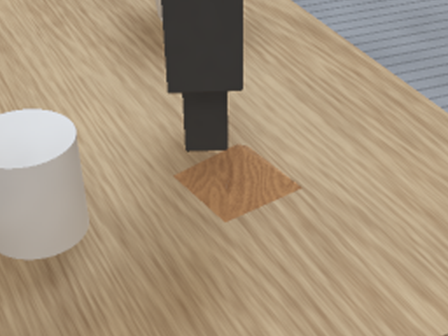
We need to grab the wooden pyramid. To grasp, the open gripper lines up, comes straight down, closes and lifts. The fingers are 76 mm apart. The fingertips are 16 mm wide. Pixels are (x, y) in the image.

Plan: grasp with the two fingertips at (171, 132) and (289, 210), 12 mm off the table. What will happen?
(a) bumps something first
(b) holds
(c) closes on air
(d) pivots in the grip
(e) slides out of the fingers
e
